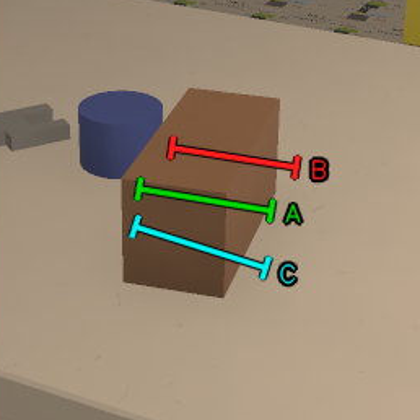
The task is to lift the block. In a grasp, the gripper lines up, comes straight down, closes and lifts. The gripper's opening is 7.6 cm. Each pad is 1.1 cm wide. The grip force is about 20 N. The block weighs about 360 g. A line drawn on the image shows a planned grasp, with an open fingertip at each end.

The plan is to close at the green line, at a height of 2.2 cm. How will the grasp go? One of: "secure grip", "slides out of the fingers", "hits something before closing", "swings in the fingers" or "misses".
secure grip
